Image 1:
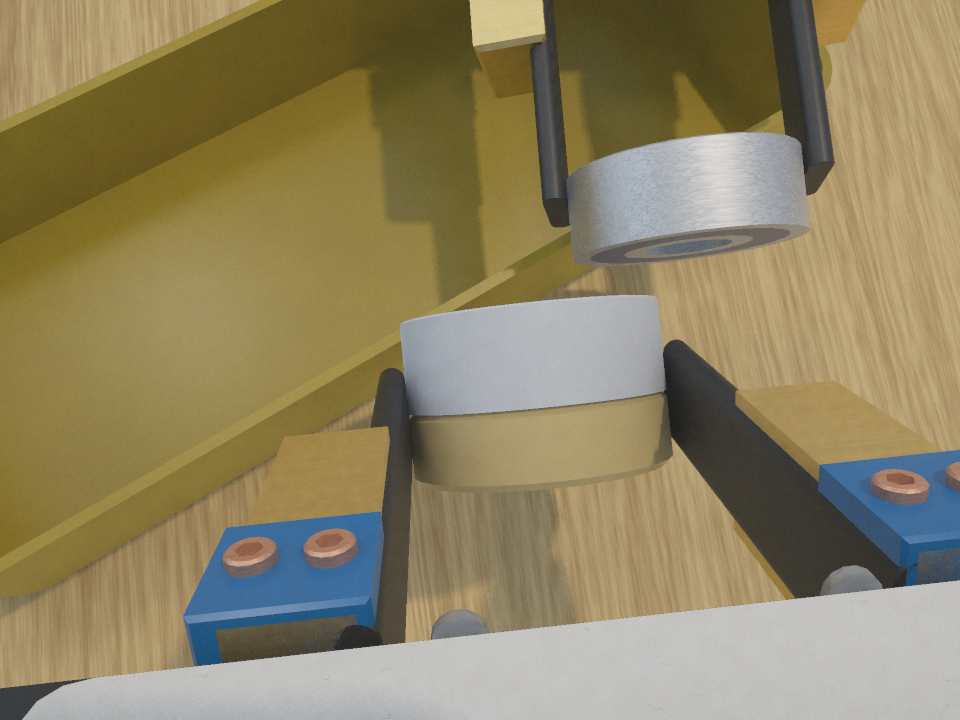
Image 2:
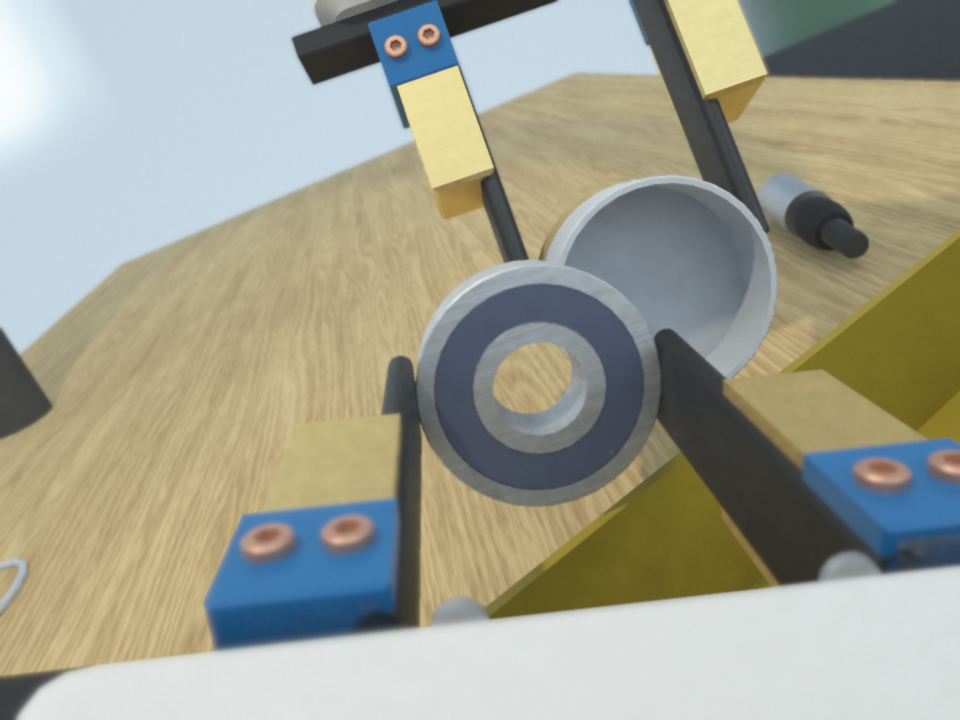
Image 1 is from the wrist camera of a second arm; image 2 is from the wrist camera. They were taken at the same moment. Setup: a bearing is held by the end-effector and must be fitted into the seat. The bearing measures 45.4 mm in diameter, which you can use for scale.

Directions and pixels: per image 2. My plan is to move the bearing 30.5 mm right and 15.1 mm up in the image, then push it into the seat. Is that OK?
Yes. It's already straight, so go ahead.
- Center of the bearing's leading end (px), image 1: (687, 247)
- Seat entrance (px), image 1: (527, 311)
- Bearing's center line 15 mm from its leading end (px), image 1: (679, 172)
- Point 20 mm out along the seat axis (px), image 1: (516, 208)
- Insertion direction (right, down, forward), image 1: [0.10, 1.00, -0.01]
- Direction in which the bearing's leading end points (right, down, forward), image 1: [0.10, 1.00, -0.01]
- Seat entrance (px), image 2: (666, 292)
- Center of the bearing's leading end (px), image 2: (529, 372)
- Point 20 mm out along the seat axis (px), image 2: (697, 302)
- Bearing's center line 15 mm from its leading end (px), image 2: (539, 388)
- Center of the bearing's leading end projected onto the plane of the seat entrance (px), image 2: (523, 363)
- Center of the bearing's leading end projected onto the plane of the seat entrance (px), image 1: (692, 297)
